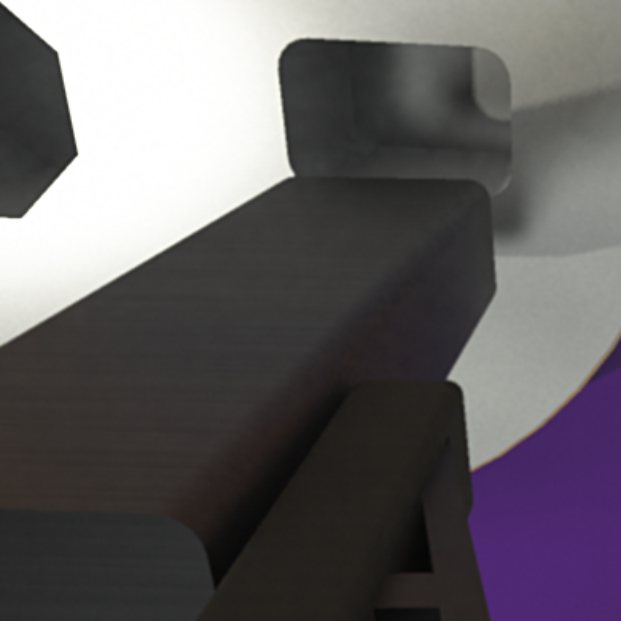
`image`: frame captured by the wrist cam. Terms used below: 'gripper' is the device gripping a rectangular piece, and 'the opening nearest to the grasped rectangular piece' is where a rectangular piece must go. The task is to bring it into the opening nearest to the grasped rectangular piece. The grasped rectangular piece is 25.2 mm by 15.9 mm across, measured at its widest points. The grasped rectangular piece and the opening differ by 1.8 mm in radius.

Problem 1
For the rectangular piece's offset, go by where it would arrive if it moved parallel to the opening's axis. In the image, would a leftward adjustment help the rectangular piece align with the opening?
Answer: Yes

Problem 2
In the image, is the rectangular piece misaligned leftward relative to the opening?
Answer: No

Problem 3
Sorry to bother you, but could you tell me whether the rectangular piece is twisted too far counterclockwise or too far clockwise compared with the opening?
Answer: Counterclockwise

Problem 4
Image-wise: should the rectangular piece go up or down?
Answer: Up

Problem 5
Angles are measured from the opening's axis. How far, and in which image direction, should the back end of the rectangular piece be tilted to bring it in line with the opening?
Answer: 2° to the right

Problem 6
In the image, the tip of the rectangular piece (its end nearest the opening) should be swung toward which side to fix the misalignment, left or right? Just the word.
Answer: left
